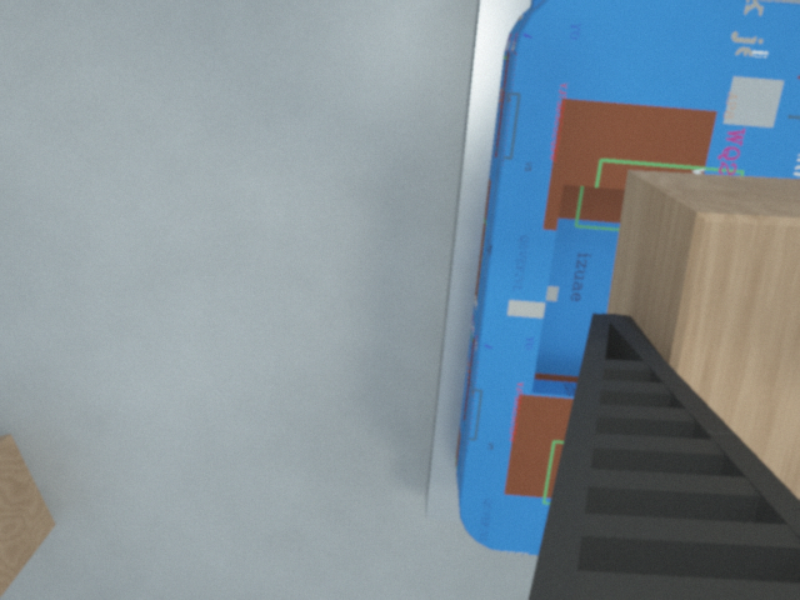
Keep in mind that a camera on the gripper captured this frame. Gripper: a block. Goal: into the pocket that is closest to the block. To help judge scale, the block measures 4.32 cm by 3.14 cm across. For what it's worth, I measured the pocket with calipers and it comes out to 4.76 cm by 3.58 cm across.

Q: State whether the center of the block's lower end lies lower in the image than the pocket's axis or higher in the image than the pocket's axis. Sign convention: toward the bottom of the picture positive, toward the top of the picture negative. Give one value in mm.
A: -12
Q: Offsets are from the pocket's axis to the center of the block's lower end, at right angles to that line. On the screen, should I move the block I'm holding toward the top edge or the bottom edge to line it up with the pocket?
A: bottom
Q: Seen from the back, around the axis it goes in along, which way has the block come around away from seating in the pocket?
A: Counterclockwise
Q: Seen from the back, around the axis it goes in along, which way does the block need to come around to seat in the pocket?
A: Clockwise
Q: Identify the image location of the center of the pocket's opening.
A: [629, 300]
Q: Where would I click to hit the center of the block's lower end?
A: [701, 304]
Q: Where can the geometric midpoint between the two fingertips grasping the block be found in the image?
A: [731, 344]
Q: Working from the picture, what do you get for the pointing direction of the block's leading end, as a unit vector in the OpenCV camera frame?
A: [0.03, -0.33, 0.94]
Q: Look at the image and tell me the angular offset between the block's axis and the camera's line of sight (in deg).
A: 28°
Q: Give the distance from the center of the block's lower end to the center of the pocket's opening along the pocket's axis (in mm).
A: 35 mm
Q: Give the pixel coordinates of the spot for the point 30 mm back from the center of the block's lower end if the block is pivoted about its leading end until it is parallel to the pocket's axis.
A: [786, 382]
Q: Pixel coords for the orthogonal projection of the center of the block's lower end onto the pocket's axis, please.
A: [683, 367]
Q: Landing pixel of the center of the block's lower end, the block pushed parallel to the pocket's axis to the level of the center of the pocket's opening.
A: [642, 249]
